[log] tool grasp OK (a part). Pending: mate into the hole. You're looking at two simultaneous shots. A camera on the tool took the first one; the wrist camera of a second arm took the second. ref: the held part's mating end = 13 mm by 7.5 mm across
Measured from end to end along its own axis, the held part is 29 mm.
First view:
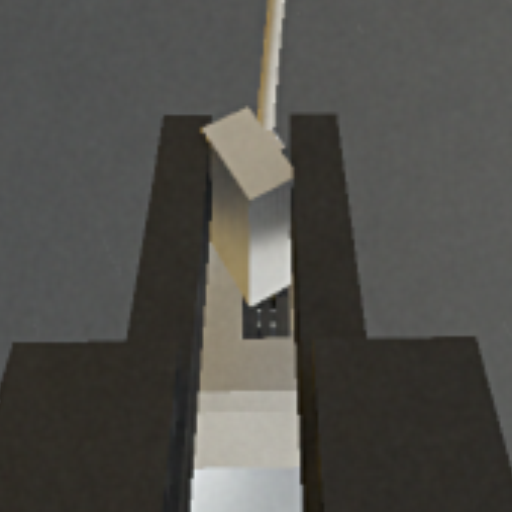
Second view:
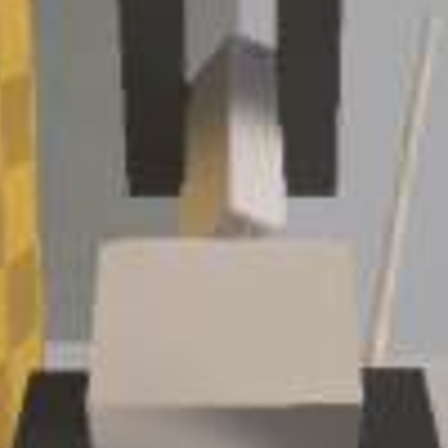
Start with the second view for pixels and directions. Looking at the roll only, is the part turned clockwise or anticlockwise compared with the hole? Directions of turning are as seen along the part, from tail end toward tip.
anticlockwise
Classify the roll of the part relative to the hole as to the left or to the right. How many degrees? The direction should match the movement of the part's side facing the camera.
30° right
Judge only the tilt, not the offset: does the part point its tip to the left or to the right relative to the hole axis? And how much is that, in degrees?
0°
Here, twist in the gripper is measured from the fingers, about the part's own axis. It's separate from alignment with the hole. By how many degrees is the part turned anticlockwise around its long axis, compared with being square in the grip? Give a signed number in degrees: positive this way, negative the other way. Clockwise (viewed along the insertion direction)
30
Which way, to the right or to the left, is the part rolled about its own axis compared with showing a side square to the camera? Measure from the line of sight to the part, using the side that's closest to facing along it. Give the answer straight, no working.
right
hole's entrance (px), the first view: (266, 298)
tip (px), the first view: (249, 264)
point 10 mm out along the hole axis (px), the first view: (266, 264)
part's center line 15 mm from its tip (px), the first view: (249, 208)
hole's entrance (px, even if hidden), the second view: (255, 319)
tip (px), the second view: (231, 245)
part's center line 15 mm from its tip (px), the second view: (230, 151)
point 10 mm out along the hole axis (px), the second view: (253, 248)
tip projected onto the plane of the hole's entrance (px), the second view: (231, 318)
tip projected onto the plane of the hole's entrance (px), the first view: (250, 299)
